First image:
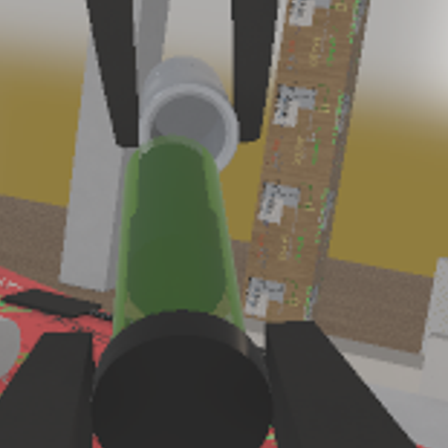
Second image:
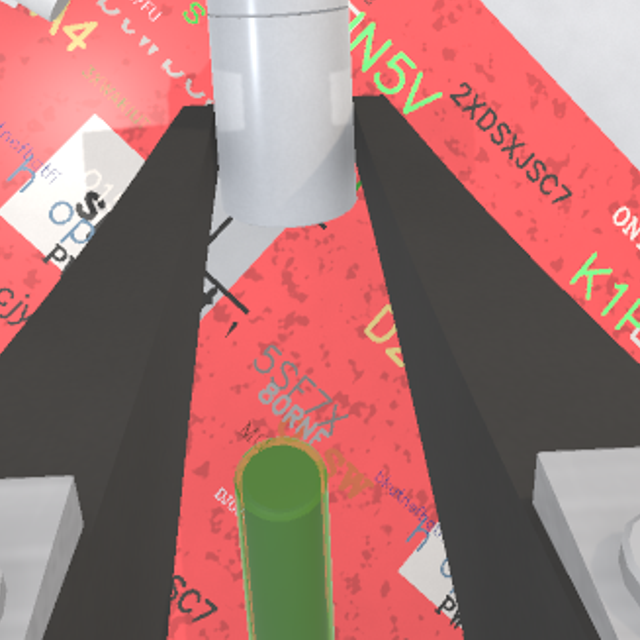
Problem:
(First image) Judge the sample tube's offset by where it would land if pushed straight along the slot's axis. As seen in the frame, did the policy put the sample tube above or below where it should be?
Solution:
Above
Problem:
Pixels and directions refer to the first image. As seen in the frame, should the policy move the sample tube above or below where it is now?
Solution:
Below
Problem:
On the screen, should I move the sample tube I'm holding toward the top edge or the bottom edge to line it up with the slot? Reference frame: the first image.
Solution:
bottom
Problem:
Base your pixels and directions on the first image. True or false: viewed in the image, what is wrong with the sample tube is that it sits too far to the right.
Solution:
False
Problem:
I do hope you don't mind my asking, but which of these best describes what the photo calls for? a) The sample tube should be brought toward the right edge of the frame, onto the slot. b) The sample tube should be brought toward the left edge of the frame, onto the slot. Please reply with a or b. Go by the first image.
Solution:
a
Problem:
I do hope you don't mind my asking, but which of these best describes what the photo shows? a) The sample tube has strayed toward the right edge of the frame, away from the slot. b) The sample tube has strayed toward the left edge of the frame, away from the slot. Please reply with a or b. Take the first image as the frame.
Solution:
b
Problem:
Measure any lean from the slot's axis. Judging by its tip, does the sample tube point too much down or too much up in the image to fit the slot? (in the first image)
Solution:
up
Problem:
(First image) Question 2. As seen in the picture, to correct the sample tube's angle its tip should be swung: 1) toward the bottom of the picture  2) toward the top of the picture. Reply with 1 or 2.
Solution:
1
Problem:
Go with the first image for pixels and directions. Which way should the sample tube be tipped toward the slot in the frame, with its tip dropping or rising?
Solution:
dropping
